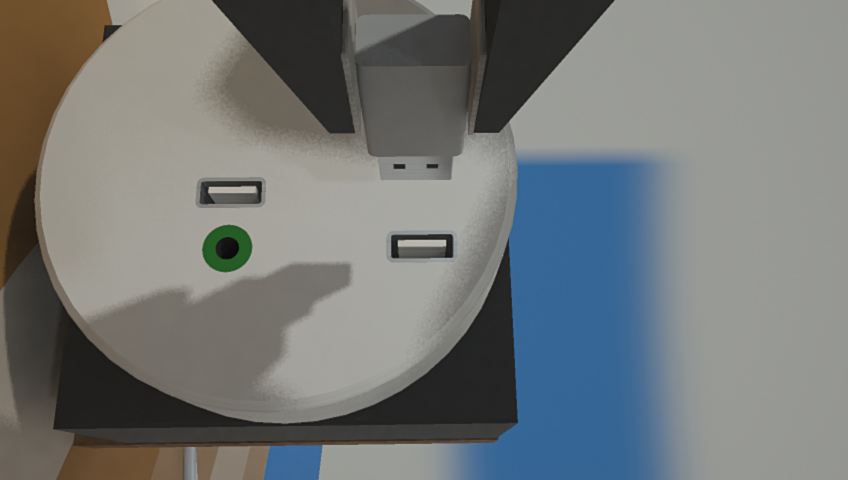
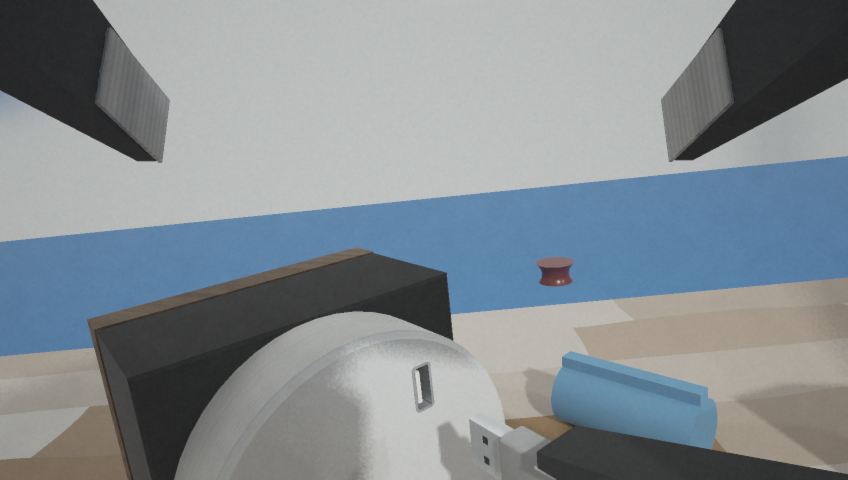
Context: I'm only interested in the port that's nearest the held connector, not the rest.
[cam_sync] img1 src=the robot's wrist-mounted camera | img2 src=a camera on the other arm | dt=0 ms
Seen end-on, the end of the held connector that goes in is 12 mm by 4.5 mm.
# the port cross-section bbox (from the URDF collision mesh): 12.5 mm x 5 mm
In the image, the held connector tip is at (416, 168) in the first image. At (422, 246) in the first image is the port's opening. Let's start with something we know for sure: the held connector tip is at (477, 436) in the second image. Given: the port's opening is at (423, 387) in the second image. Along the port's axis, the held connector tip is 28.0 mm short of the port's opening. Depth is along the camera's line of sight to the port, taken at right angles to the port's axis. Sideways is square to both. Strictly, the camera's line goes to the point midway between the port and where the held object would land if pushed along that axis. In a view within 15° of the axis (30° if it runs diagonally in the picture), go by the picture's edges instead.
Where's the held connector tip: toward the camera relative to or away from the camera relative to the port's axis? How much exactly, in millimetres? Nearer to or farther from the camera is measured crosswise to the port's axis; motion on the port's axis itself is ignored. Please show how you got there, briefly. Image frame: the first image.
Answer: The first image: leading end at (416, 168), port at (422, 246)
The second image: leading end at (477, 436), port at (423, 387)
Let g be the gap along the axis, d the offset away from the first image's camera, and s the offset to the right in the first image
s ≈ -1.3 mm
In the first image it looks 13.1 mm out along the axis: 0.3 g + 0.95 d + 0.01 s = 13.1
In the second image it looks 16.9 mm out along the axis: 0.68 g - 0.55 d - 0.49 s = 16.9
Solving: g = 27.9 mm, d = 5.0 mm
=> away, 5.0 mm

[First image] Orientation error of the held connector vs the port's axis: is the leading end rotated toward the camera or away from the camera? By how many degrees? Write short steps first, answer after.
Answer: Leading end at (416, 168)
30 mm back along its center line: (414, 73)
If it were straight, that would be at (416, 78)
The difference has a component of 5.3 px away from the camera
At about 6.71 px/mm, that's 5.3 / 6.71 = 0.8 mm
Its back end leans asin(0.8 / 30) = 2° that way, so its leading end points toward the camera
=> toward, 2 degrees

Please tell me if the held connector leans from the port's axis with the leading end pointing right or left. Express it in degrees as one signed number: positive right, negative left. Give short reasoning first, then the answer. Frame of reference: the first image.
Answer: Leading end at (416, 168)
30 mm back along its center line: (414, 73)
If it were straight, that would be at (416, 78)
The difference has a component of 2.2 px left
At about 7.56 px/mm, that's 2.2 / 7.56 = 0.3 mm
Its back end leans asin(0.3 / 30) = 1° that way, so its leading end points right
=> 1

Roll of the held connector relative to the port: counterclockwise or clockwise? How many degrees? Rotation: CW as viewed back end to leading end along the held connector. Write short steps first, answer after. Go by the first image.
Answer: Across its leading end, its midline runs from (380, 168) to (451, 168)
Matched to the port, that would run from (380, 168) to (451, 167)
So it's rolled about 0°
=> 0 degrees
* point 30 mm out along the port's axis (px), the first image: (423, 191)
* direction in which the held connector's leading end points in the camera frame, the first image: [0.00, 0.33, 0.94]
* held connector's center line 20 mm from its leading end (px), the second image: (538, 474)
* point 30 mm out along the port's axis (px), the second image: (497, 427)
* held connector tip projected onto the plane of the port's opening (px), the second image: (409, 397)
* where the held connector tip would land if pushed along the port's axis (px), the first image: (416, 223)
